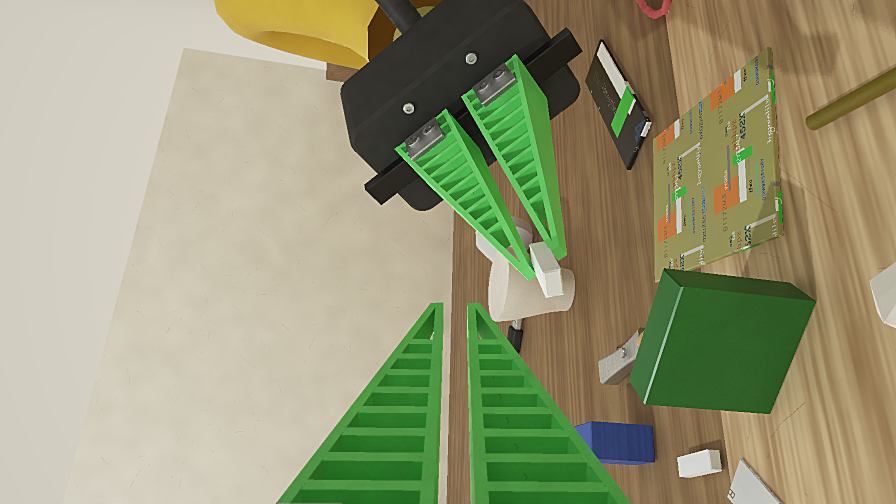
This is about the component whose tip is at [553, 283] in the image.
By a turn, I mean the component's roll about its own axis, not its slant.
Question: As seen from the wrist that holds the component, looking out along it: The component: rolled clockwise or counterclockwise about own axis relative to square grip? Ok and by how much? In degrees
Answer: Counterclockwise, 27.7°

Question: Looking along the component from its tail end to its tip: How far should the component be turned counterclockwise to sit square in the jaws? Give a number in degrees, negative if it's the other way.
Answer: -27.7

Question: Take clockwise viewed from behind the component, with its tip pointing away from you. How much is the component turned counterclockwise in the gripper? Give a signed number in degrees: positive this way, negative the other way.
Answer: 27.7
